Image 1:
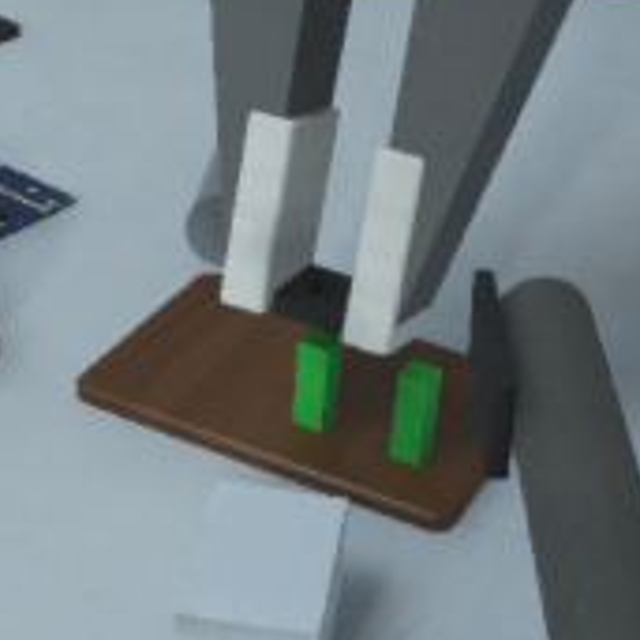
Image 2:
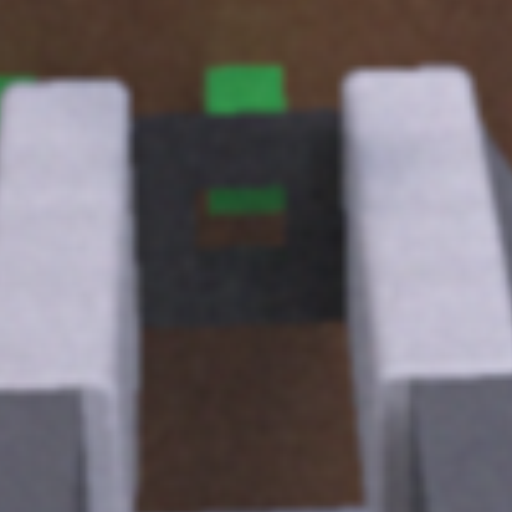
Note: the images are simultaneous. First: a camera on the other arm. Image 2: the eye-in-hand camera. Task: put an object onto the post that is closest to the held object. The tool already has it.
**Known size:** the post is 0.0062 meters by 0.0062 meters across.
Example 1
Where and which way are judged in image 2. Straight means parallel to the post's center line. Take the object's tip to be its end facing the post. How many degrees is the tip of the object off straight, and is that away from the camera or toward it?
5°, toward the camera
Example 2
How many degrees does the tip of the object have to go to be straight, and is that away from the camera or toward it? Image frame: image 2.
5°, away from the camera
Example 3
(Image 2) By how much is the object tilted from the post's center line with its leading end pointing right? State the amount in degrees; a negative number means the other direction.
0
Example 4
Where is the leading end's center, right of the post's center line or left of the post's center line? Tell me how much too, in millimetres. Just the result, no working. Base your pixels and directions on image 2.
left, 1 mm
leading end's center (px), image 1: [326, 309]
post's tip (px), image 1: [320, 338]
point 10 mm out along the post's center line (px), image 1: [324, 293]
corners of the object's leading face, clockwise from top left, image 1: [269, 312], [309, 282], [383, 306], [346, 339]
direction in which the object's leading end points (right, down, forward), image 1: [-0.12, 0.87, 0.49]
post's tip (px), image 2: [248, 175]
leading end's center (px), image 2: [239, 206]
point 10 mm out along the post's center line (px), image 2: [250, 220]
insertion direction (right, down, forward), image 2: [0.03, -0.26, 0.97]
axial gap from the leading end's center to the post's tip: 7 mm
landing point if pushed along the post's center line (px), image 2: [238, 176]
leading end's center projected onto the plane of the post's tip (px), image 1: [324, 339]
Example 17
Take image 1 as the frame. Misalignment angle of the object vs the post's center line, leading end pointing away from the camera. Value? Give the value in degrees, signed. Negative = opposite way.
-4
